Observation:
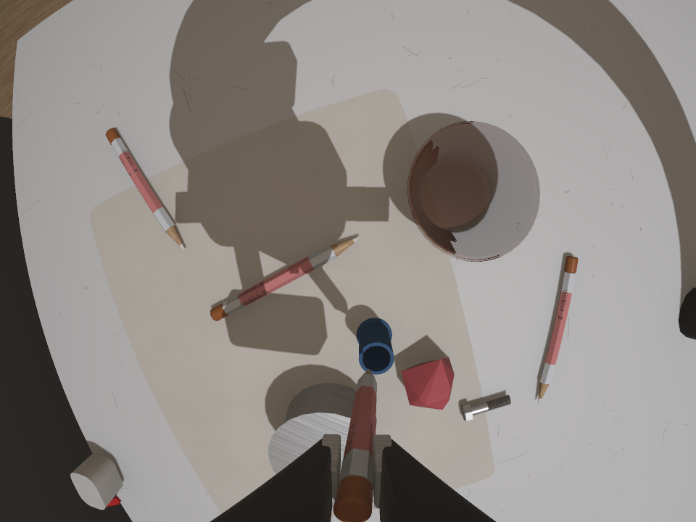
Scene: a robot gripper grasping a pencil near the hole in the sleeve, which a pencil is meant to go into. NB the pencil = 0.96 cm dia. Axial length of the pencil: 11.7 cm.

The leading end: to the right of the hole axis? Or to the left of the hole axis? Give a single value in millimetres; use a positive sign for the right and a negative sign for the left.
-4.7
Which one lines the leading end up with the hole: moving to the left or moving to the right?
right
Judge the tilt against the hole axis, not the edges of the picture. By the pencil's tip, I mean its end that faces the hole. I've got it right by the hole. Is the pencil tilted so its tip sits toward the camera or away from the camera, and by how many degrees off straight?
Tip away from the camera, 7°
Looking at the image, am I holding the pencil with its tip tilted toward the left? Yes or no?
No
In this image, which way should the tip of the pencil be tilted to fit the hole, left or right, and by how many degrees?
Left, 2 degrees
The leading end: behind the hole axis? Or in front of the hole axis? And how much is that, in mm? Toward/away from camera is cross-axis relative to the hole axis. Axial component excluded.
behind, 0.2 mm
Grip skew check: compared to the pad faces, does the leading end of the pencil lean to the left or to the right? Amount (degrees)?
right, 3°
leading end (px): (368, 369)
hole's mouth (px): (376, 358)
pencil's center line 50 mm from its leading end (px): (364, 407)
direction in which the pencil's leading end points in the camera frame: [0.09, -0.02, 1.00]
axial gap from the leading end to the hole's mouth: 14.2 mm
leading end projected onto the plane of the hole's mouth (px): (368, 359)
